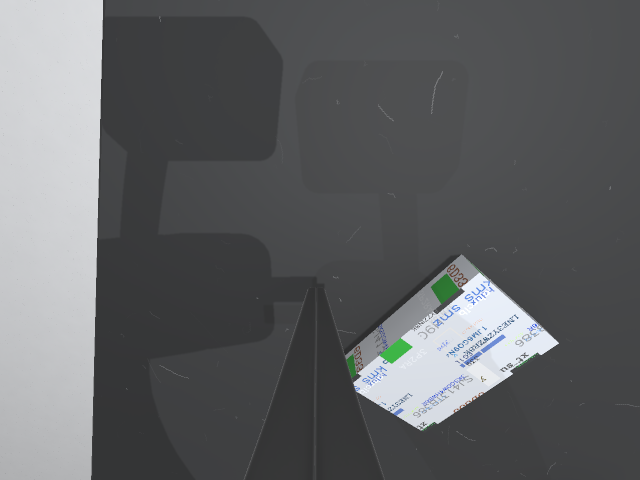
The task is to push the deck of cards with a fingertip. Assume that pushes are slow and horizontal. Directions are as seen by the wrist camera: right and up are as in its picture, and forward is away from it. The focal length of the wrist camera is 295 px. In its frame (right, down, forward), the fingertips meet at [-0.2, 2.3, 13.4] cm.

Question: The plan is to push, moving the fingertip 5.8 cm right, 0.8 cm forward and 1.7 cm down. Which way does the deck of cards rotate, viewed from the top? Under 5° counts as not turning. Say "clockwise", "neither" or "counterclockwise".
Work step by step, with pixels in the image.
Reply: The push goes from [316, 290] to [437, 322].
In the image, it goes mostly right.
The center of mass is at [441, 351].
The push's line passes above the center of mass.
Pushing right, above the center of mass, turns it clockwise.
Answer: clockwise
